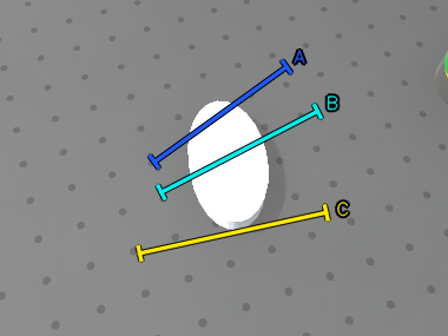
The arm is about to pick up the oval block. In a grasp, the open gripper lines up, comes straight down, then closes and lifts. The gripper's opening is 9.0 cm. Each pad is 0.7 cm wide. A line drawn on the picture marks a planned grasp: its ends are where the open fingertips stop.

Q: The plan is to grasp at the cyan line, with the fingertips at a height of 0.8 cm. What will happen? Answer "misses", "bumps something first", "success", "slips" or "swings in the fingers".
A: success
